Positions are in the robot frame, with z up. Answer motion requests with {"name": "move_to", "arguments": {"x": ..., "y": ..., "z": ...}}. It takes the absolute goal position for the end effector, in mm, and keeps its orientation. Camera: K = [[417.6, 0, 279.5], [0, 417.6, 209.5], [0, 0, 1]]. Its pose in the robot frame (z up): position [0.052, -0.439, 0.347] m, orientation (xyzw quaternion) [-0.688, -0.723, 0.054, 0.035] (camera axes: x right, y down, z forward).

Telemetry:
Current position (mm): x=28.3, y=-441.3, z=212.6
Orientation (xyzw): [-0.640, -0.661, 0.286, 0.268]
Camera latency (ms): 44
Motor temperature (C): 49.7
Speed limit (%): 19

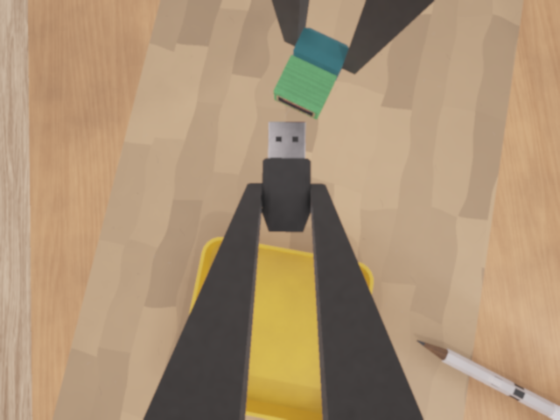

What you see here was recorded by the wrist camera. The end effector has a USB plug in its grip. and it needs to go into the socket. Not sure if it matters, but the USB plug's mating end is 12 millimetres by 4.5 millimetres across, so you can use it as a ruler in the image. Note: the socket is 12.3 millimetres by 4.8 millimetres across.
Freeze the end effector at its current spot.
{"name": "move_to", "arguments": {"x": 28.3, "y": -441.3, "z": 212.6}}
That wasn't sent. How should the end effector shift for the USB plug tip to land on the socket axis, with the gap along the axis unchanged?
{"name": "move_to", "arguments": {"x": 28.7, "y": -440.9, "z": 215.1}}
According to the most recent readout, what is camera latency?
44 ms
